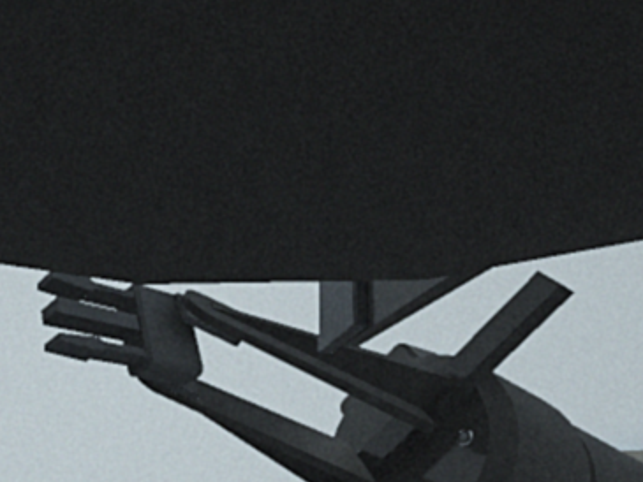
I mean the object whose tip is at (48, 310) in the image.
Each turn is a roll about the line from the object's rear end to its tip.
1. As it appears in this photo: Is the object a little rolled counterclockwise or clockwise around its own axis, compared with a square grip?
clockwise
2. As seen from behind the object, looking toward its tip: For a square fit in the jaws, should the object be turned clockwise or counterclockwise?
clockwise
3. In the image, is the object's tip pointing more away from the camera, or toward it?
toward
